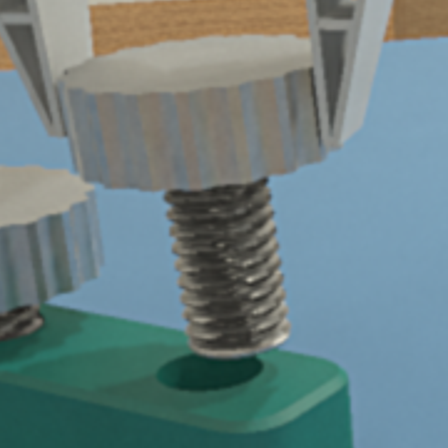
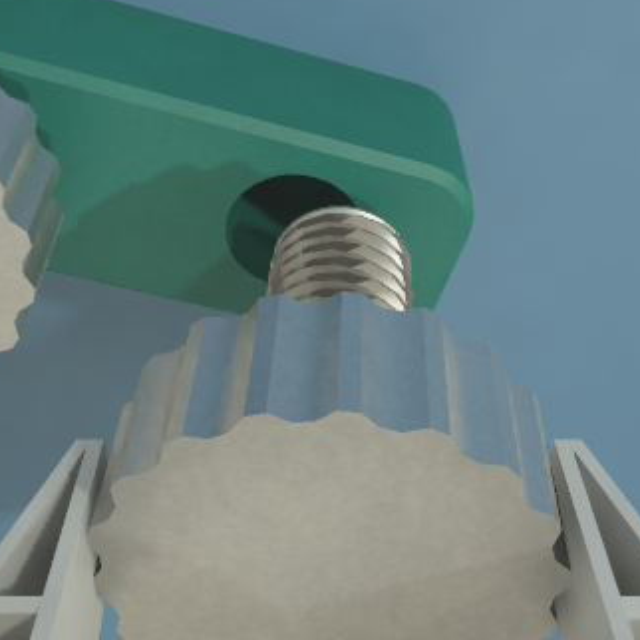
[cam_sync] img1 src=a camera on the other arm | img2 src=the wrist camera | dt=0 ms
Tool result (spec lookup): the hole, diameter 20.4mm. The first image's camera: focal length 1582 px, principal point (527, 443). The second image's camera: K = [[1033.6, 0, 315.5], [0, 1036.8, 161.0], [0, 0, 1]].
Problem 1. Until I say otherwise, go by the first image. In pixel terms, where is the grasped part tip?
(240, 340)
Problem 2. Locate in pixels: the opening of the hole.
(210, 370)
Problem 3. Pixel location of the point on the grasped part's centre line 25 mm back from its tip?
(220, 213)
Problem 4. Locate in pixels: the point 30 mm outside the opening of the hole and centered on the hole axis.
(192, 219)
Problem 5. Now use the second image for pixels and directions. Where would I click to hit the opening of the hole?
(294, 232)
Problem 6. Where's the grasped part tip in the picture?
(340, 259)
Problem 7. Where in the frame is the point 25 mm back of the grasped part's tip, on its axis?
(335, 385)
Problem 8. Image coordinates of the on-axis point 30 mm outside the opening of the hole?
(289, 376)
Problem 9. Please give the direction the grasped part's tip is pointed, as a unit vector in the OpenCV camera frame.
[0.05, -0.53, 0.84]
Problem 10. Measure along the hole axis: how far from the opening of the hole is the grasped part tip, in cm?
0.65 cm
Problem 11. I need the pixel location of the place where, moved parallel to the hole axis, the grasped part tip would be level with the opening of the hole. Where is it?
(340, 232)
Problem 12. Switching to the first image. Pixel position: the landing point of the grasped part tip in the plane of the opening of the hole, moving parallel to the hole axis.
(243, 372)
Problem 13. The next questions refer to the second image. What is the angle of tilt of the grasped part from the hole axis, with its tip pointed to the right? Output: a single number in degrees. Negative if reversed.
+3
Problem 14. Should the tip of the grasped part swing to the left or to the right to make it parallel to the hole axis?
left
